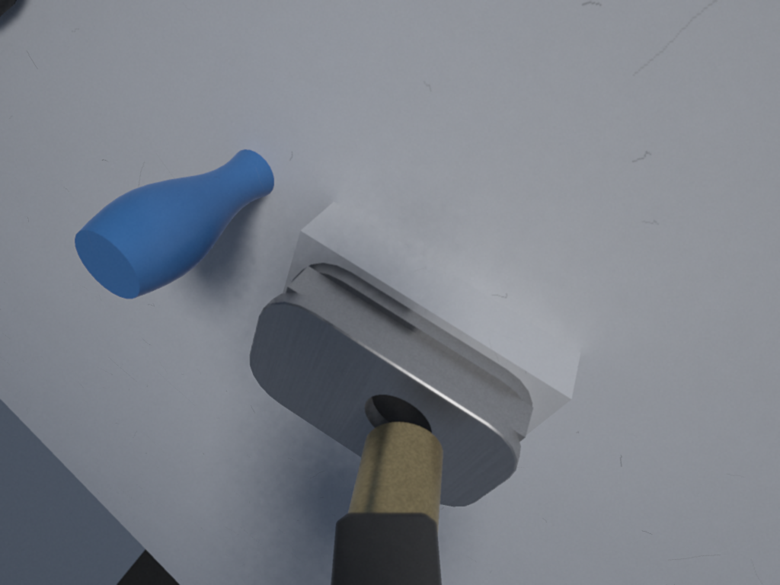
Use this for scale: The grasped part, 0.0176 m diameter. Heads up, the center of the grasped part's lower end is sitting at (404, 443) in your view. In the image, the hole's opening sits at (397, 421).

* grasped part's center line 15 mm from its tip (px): (395, 502)
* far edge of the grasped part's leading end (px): (396, 461)
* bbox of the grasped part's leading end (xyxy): [375, 421, 434, 463]
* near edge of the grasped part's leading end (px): (413, 423)
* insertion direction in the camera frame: [0.42, -0.56, 0.71]
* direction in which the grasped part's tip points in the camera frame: [0.15, -0.52, 0.84]
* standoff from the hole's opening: 8.3 mm
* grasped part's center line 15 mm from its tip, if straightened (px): (375, 501)
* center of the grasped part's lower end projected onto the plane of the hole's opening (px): (418, 415)
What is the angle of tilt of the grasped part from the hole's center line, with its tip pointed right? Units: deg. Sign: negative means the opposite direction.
-14
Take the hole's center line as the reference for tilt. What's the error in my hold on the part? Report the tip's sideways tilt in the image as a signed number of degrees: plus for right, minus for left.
-14°
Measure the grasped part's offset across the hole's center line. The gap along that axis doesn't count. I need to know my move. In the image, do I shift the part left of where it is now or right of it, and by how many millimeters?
Left of it, 3.9 mm
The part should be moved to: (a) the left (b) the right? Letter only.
a
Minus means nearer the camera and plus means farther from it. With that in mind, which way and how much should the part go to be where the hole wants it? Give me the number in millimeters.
+6.3 mm
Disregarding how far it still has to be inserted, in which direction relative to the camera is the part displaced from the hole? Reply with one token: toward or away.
toward
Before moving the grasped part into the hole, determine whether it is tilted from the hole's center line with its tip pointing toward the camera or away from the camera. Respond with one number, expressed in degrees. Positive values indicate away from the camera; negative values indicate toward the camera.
11
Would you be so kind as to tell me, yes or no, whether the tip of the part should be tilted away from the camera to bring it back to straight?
No
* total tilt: 17 degrees
